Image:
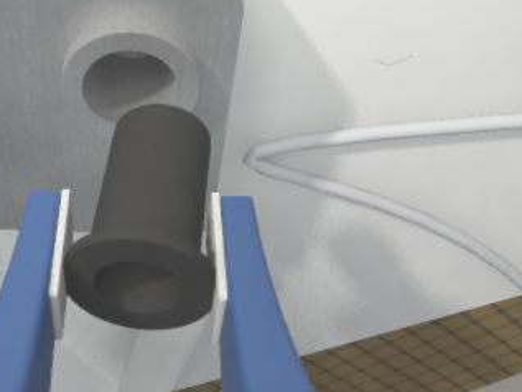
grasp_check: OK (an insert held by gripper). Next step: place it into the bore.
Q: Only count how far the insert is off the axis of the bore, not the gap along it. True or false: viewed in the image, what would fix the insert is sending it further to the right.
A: False
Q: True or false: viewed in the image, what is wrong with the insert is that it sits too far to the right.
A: True
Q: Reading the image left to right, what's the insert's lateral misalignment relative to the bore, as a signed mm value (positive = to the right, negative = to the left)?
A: +5.8 mm
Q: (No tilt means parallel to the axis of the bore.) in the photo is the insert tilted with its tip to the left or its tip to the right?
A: right
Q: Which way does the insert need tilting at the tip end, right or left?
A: Left
